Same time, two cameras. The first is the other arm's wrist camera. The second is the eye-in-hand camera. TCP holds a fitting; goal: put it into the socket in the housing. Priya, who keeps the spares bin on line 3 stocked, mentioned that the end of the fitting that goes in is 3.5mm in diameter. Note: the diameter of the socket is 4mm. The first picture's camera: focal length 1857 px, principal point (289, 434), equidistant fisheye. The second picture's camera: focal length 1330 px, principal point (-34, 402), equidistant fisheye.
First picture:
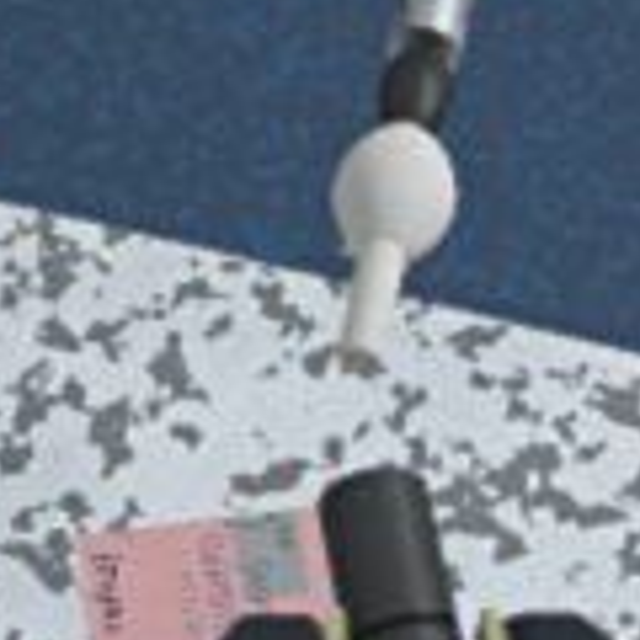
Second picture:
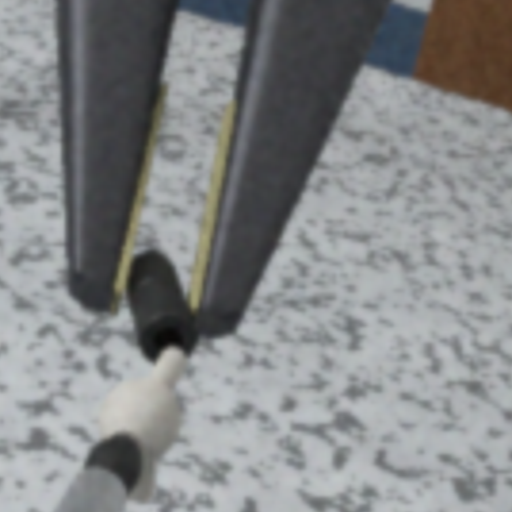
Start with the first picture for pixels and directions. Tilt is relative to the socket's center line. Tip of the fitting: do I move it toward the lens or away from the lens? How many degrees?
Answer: Away from the lens, 8°
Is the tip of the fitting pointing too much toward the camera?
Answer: Yes
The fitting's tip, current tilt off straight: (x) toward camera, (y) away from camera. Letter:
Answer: x
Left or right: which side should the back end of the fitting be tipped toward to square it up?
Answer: Left
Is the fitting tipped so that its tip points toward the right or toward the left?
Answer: Its tip points toward the left.
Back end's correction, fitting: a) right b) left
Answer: b
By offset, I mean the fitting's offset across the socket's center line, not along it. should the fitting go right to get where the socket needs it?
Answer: no
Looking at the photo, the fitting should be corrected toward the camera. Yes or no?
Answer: No
